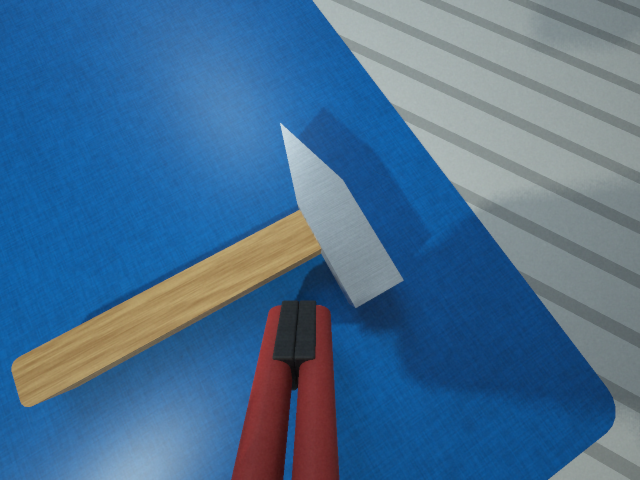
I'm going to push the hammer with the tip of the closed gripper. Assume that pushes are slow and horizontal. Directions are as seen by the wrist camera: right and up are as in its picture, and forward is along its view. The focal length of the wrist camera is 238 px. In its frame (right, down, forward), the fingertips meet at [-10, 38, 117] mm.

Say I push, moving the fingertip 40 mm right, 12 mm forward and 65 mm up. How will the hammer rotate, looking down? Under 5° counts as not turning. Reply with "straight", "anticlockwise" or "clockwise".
anticlockwise
